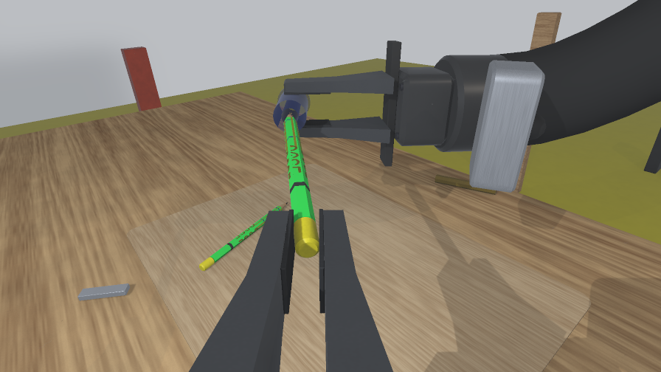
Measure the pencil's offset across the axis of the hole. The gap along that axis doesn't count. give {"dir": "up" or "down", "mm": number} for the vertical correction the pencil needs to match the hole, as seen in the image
{"dir": "down", "mm": 3}
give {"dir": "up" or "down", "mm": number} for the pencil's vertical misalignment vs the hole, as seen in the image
{"dir": "up", "mm": 3}
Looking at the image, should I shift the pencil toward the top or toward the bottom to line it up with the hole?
Shift it toward the bottom of the image.
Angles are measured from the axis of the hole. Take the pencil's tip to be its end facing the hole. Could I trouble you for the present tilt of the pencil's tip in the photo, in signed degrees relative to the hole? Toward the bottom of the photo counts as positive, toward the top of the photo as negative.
-4°
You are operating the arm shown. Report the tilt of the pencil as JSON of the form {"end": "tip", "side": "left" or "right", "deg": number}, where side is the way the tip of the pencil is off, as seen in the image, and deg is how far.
{"end": "tip", "side": "left", "deg": 6}
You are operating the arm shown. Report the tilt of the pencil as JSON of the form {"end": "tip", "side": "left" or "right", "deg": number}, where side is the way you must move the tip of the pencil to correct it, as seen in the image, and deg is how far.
{"end": "tip", "side": "right", "deg": 6}
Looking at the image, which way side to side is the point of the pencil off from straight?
Left
